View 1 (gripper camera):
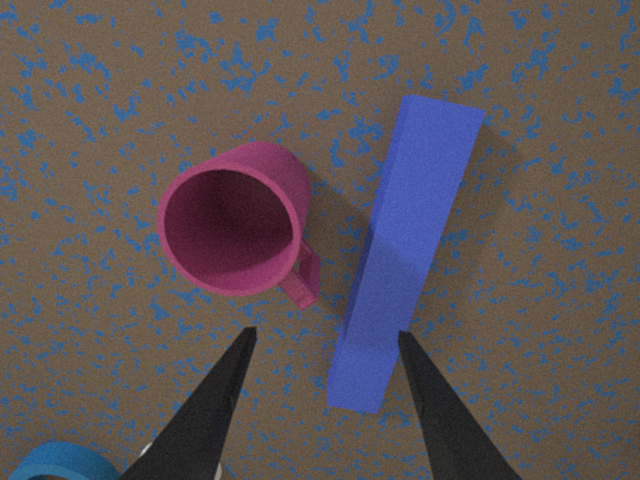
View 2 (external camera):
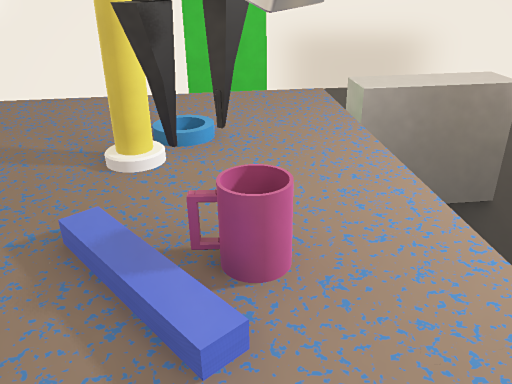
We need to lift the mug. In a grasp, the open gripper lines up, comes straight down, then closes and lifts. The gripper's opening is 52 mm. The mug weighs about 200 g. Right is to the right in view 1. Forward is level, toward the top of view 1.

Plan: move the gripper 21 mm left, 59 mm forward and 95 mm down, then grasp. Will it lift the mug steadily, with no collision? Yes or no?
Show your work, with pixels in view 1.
Open fingertips: (247, 141) and (338, 143)
Their height above the table: 47 mm
Way in: a finger hits the mug at (223, 161).
Answer: No
